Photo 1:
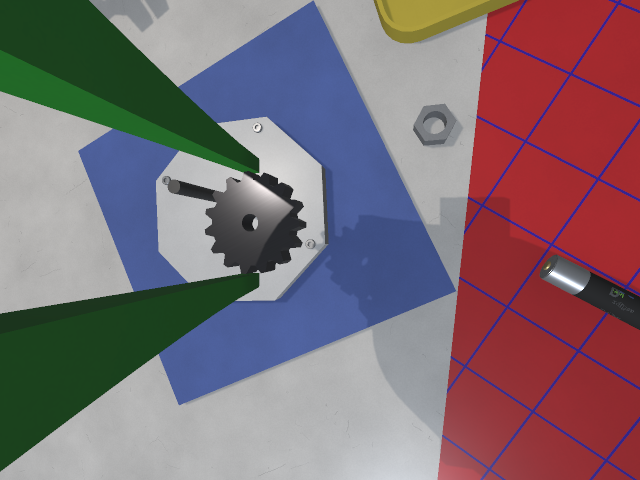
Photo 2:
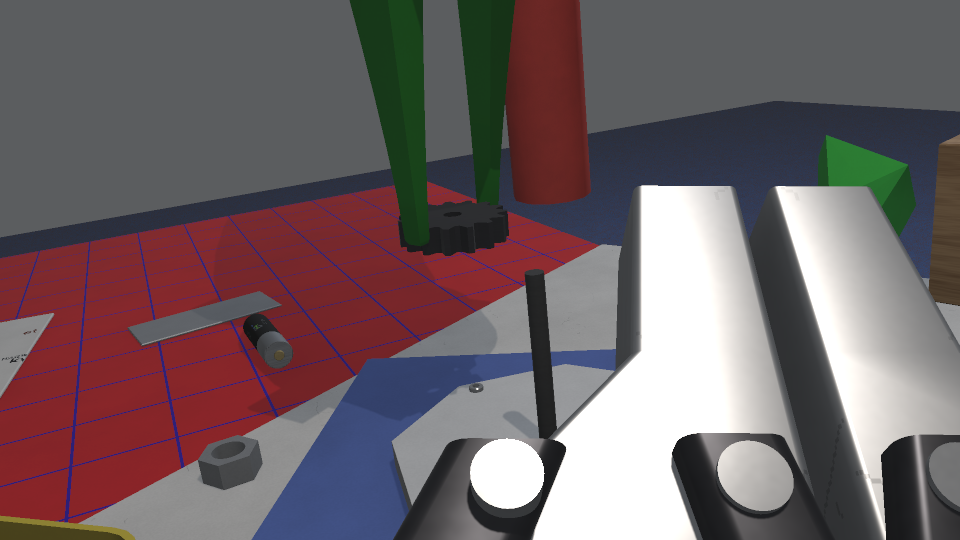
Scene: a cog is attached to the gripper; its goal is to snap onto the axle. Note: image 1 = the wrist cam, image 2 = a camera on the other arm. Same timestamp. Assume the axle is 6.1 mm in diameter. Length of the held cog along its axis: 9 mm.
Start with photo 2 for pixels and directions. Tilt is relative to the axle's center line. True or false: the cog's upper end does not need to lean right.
true

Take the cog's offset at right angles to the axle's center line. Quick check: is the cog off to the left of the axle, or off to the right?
It's off to the left.

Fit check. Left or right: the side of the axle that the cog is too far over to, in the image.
Left

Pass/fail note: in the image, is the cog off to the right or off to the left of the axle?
Off to the left

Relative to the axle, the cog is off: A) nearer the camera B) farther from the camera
B

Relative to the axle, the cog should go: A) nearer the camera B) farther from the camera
A
